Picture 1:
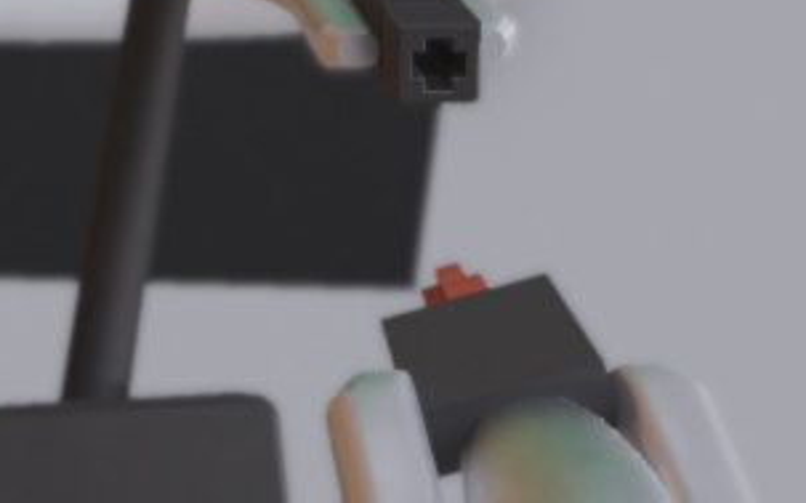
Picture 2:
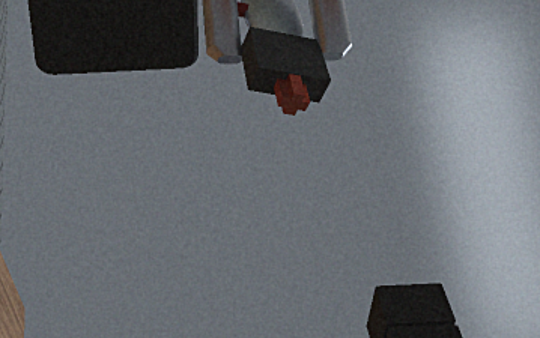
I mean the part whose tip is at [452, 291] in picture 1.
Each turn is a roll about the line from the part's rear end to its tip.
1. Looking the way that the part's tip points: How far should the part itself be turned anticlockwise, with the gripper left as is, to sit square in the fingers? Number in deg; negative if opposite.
-16

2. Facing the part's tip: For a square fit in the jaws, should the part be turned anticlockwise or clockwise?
anticlockwise

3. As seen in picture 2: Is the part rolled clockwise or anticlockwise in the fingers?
clockwise
